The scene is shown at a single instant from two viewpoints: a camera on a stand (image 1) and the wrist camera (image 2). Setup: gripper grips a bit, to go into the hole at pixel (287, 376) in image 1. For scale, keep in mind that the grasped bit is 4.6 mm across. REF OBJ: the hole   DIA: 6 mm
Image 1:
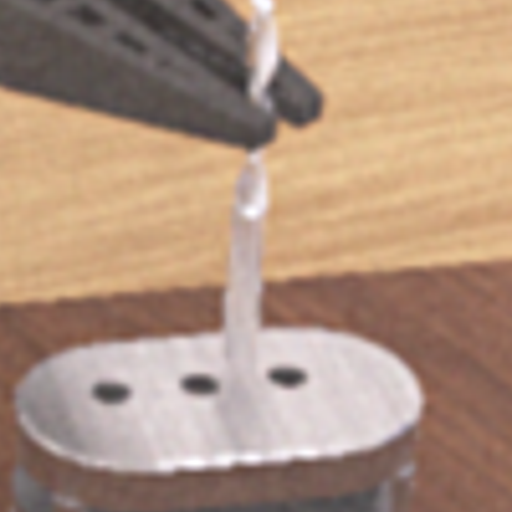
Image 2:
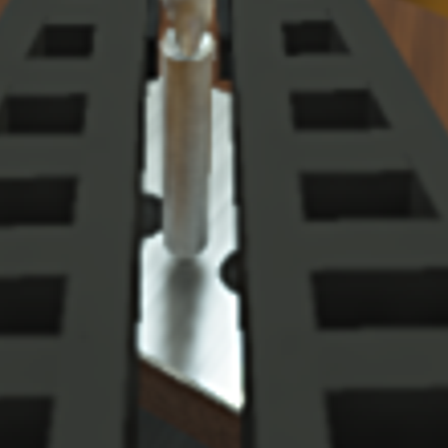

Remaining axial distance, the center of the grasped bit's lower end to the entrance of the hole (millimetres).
2.4 mm
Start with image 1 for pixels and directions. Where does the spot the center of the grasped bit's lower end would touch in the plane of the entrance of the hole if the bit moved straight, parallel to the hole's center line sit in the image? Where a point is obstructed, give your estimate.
[237, 373]
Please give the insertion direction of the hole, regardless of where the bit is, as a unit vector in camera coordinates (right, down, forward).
[0.05, 0.87, 0.49]
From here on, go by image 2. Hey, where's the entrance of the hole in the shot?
[139, 215]
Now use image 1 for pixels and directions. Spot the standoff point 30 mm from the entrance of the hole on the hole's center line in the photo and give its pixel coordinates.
[301, 195]
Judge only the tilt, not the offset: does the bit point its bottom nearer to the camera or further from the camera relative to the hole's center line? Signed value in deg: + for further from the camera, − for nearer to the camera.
0
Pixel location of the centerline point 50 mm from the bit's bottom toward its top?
[259, 52]
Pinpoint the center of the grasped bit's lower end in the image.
[238, 359]
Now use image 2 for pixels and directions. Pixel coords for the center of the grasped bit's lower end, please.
[185, 241]
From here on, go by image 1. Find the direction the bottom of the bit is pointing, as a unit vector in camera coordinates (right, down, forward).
[0.05, 0.87, 0.49]
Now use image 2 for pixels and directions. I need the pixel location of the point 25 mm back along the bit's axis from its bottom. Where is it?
[187, 47]
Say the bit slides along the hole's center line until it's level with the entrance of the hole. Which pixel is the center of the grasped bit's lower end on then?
[185, 258]
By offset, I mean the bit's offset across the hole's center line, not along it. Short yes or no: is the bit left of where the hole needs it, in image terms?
No
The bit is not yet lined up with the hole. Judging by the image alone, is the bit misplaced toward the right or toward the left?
Toward the right
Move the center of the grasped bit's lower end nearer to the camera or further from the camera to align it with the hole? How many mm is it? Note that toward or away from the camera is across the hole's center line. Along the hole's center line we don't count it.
Further, 5.3 mm
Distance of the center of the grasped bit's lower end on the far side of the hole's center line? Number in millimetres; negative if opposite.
-5.3
